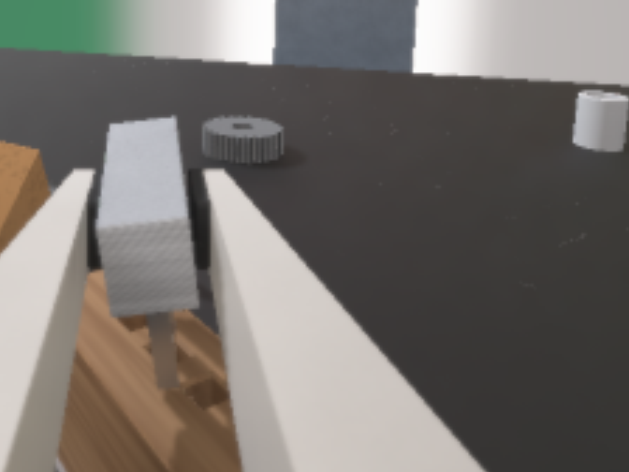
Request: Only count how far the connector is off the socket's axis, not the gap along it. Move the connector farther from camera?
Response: No
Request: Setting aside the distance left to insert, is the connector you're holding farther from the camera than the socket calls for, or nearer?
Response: Farther
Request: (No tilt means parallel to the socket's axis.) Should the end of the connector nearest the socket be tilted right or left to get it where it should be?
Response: left
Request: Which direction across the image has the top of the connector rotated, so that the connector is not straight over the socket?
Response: Left
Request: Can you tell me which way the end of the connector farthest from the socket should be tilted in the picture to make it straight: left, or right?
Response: Right
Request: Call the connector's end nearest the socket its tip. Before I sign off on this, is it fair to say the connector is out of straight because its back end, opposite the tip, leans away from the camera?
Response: No
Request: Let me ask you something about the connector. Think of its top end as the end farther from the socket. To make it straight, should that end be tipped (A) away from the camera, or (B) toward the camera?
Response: A
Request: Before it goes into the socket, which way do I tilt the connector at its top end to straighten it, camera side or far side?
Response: Far side
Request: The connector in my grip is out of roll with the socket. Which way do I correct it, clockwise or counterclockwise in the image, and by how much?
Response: Counterclockwise, by 30°.
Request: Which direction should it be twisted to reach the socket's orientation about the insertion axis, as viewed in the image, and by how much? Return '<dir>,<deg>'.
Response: counterclockwise,30
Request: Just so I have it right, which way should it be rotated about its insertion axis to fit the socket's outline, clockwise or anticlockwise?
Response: Anticlockwise
